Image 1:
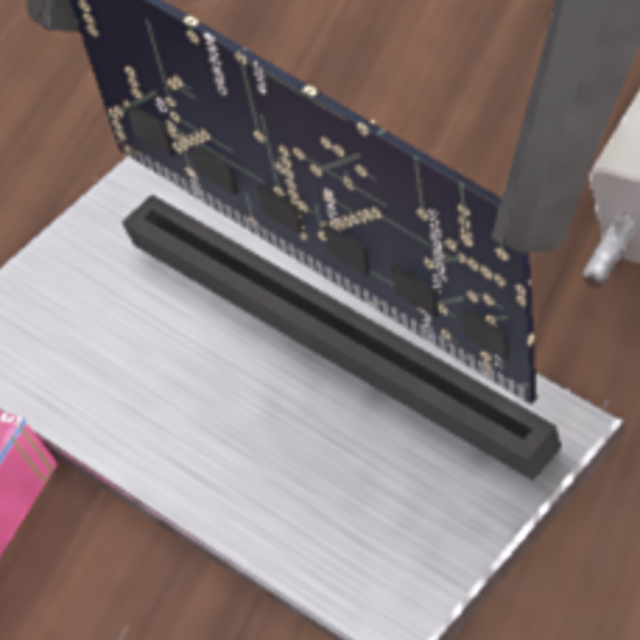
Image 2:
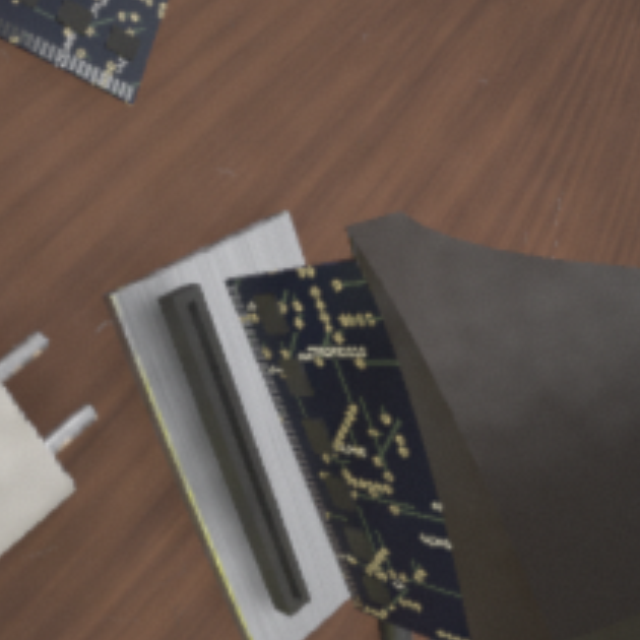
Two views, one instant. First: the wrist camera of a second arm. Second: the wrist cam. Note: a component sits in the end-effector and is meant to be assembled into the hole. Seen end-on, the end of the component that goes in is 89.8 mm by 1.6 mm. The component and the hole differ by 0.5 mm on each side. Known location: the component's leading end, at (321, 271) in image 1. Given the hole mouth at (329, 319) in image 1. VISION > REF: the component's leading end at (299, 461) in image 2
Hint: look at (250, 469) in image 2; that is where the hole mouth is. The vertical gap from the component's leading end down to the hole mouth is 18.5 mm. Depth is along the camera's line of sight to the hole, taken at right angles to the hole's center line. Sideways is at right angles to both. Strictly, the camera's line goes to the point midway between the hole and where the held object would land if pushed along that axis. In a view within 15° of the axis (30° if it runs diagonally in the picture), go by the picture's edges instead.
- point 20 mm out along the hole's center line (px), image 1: (299, 247)
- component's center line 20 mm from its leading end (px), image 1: (304, 190)
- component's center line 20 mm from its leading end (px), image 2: (358, 473)
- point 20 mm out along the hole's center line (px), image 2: (307, 484)
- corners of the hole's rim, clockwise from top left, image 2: (188, 309), (196, 305), (300, 595), (294, 600)
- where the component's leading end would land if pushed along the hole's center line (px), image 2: (247, 448)
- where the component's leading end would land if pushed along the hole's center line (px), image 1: (347, 336)

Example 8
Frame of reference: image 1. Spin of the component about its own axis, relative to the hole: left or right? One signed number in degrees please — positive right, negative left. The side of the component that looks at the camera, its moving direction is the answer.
0

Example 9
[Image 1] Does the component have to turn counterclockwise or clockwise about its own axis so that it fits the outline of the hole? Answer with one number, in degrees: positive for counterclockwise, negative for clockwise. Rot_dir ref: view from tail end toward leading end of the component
0

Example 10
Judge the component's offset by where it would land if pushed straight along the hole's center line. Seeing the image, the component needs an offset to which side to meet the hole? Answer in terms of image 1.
The left

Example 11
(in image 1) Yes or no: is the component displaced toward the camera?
Yes

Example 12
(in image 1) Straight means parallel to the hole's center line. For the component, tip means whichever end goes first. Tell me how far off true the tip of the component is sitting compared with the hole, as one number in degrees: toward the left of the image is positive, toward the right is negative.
7°

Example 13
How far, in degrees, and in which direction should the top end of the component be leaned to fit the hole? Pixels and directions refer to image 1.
7° to the left

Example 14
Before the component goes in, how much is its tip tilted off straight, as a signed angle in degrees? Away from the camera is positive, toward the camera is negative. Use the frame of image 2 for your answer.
+7°
